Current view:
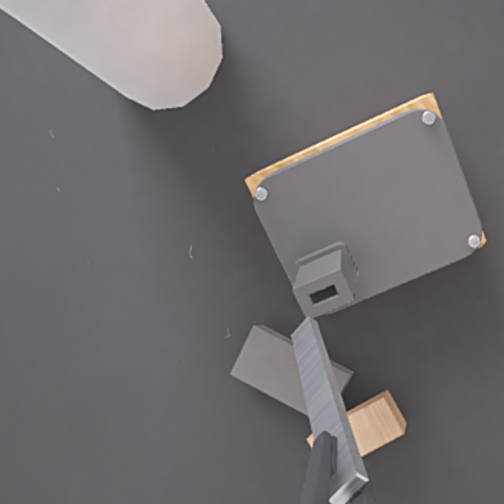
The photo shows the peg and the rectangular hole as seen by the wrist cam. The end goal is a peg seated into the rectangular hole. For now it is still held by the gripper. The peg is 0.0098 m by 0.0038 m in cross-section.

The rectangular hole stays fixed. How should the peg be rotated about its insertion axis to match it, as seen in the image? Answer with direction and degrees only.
clockwise 25 degrees
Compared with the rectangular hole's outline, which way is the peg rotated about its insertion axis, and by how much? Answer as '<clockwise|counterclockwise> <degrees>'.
counterclockwise 25
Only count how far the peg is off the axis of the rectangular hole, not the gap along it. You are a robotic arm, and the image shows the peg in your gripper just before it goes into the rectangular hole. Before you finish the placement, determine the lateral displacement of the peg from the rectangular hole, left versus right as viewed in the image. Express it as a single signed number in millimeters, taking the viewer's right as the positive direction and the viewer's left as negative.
-5 mm
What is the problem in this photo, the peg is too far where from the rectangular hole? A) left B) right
A
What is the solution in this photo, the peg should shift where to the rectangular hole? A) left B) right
B
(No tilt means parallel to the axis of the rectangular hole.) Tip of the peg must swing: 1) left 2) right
2
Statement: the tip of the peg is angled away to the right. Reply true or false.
false
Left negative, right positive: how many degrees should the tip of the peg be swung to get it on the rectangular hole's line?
11°
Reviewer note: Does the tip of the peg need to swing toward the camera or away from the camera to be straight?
The tip needs to swing 3° away from the camera.
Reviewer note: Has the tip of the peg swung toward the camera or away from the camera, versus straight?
The tip has swung 3° toward the camera.
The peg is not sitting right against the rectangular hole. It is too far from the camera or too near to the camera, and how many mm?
Too far from the camera, by 11 mm.
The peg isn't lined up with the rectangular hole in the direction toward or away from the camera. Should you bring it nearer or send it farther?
Nearer
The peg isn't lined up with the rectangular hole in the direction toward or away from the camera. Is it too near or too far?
Too far
